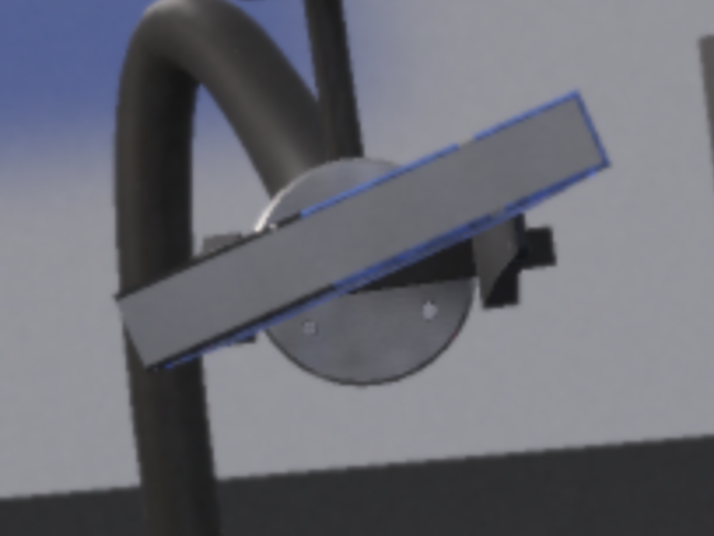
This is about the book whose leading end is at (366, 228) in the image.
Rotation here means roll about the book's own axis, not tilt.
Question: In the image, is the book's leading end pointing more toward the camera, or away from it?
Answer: Toward
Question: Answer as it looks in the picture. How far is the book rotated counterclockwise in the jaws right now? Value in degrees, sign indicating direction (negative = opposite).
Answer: +16
